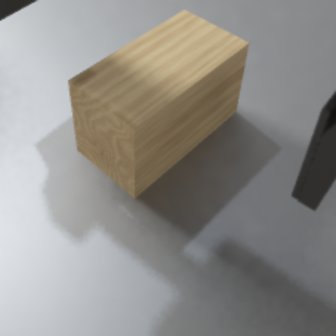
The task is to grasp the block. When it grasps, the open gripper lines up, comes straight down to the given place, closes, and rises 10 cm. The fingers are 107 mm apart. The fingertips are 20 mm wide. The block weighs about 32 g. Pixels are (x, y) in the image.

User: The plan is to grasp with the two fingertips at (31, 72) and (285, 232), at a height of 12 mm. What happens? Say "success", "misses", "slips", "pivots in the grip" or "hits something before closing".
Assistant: success
